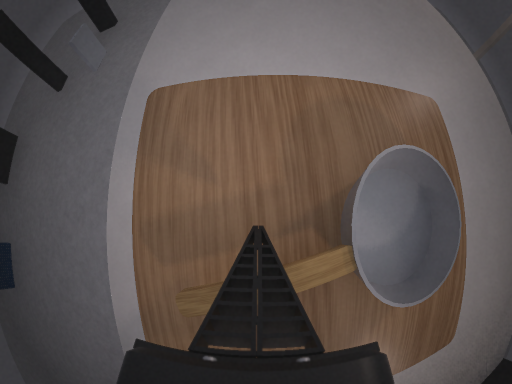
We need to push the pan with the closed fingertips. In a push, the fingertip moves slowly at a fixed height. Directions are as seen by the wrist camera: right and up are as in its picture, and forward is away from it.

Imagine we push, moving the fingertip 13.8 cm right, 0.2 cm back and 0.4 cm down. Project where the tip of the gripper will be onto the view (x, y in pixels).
(407, 228)

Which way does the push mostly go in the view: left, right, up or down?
right

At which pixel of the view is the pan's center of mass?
(394, 229)

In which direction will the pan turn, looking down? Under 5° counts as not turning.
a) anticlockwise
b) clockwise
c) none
c

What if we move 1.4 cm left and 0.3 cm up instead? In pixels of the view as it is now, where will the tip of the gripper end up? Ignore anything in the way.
(239, 227)

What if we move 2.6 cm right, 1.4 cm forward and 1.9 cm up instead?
(289, 204)

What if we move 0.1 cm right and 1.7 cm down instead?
(259, 253)

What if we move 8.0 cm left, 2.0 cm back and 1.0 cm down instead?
(147, 246)
